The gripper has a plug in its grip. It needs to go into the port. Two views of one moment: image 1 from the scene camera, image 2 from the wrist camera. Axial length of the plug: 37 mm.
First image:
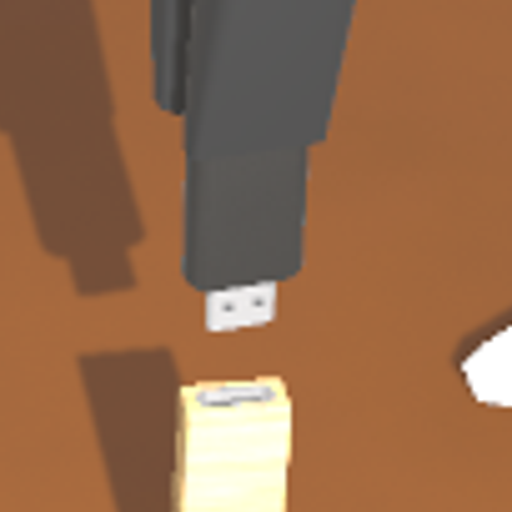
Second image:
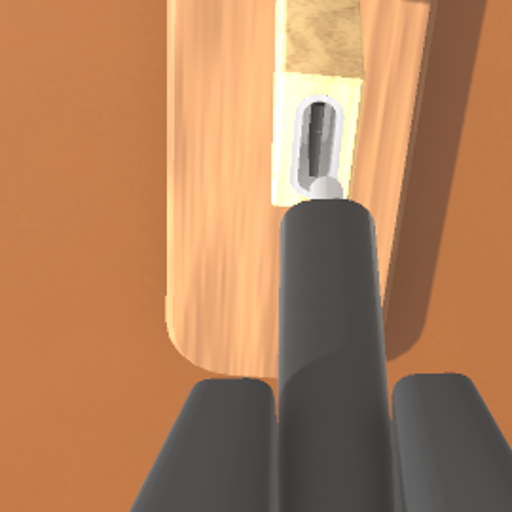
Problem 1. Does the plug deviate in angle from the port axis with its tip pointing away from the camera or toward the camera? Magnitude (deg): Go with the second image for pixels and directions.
1.3° away
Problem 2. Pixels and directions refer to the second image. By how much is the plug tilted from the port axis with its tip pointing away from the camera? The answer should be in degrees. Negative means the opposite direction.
1.3
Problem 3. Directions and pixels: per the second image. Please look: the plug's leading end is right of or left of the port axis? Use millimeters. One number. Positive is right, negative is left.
0.7
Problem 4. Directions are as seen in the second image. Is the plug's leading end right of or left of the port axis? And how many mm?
0.7 mm right
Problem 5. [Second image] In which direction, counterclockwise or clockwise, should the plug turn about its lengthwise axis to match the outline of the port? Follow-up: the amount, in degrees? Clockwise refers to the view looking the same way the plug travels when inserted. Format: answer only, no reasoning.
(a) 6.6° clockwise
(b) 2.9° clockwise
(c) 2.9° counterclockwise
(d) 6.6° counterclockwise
a
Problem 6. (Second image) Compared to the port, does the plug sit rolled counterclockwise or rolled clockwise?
counterclockwise
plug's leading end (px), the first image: (239, 322)
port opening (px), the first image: (235, 396)
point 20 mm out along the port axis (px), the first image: (245, 254)
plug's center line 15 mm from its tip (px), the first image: (244, 214)
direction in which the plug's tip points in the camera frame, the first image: [0.08, 0.73, 0.67]
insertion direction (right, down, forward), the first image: [0.06, 0.74, 0.67]
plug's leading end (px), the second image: (327, 221)
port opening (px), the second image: (316, 147)
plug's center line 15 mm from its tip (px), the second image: (331, 348)
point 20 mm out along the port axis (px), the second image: (319, 303)
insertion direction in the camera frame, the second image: [-0.06, -0.72, 0.69]
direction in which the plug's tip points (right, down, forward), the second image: [-0.06, -0.70, 0.71]
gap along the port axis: 10.1 mm
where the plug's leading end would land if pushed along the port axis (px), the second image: (325, 148)
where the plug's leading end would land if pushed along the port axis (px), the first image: (234, 392)
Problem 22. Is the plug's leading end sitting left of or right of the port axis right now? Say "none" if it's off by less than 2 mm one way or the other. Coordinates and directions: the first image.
none
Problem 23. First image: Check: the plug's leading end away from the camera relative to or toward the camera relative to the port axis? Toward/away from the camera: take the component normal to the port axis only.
away
